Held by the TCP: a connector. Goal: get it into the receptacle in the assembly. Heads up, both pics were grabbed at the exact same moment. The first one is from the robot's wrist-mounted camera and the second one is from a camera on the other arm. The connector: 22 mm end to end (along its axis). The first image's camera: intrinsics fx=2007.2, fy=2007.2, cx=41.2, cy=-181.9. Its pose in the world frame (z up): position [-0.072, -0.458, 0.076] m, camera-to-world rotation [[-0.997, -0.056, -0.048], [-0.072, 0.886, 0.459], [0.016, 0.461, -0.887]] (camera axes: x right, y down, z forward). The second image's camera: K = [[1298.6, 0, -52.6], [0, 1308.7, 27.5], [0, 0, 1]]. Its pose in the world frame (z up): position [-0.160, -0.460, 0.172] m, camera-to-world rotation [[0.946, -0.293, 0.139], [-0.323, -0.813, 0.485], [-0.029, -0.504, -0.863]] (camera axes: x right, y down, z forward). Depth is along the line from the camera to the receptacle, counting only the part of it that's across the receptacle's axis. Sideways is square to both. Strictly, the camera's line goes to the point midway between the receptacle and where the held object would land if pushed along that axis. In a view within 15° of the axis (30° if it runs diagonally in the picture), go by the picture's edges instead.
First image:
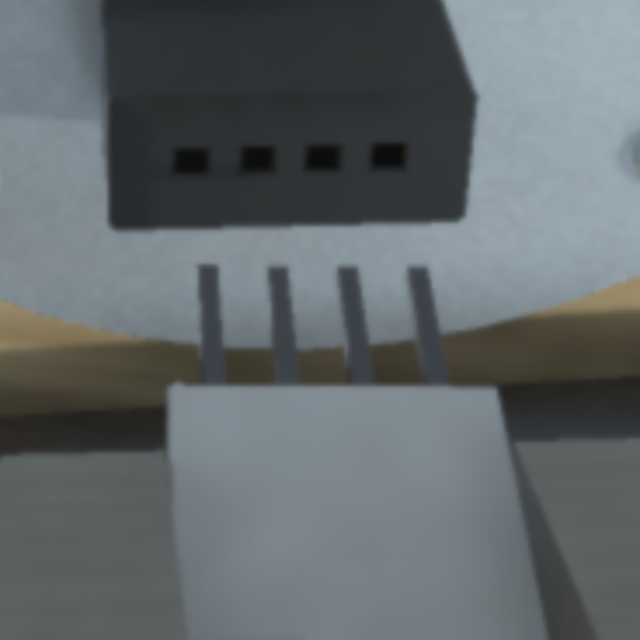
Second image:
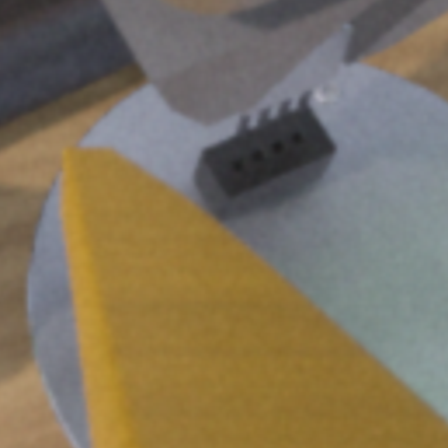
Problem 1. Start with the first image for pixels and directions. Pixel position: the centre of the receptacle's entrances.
(290, 160)
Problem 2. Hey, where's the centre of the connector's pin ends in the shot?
(311, 272)
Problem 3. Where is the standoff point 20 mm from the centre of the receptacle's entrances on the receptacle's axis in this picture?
(346, 436)
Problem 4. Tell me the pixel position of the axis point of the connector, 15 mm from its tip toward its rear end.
(341, 526)
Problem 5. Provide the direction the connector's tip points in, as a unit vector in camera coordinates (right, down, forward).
[0.02, -0.56, 0.83]
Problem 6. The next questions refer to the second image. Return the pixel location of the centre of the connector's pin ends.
(271, 121)
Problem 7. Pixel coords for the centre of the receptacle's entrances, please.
(269, 150)
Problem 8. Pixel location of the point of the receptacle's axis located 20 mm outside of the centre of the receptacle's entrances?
(295, 89)
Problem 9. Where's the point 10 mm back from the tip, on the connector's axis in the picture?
(282, 83)
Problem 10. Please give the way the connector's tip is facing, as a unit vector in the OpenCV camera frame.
[0.04, 0.60, 0.80]
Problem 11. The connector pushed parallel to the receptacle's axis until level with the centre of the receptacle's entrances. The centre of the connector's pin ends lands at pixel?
(262, 142)
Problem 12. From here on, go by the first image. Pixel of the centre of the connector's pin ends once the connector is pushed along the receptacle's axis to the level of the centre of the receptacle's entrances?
(293, 183)
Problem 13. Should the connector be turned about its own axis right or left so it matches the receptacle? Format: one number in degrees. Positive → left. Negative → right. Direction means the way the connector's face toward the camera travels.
0.0
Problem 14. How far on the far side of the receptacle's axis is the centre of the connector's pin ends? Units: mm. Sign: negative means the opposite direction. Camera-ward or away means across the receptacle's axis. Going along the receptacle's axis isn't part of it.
1.5
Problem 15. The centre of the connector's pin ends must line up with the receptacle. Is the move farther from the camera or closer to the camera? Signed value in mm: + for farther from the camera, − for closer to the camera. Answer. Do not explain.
-1.5
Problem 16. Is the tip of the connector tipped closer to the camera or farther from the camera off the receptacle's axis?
Closer
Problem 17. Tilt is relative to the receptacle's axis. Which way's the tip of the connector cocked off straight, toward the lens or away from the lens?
Toward
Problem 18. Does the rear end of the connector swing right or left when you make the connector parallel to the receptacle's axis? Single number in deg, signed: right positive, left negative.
3.7
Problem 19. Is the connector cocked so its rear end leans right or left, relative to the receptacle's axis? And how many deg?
Left, 3.7°
